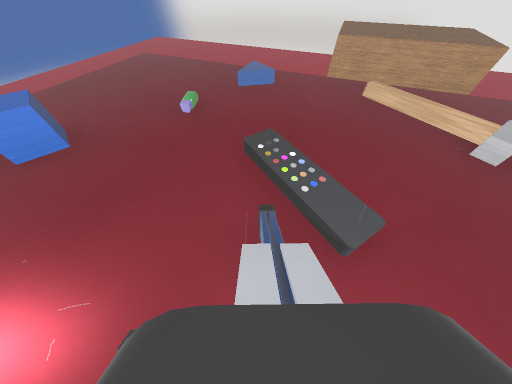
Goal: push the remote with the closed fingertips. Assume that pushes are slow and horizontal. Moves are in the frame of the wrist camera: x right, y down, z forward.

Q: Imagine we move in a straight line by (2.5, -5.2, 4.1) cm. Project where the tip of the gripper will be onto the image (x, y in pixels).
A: (286, 167)

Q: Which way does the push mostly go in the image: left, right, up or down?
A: up

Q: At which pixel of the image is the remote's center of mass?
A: (298, 177)

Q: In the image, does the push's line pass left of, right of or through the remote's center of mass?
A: Left of it

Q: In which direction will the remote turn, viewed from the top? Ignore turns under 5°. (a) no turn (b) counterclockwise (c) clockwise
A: c
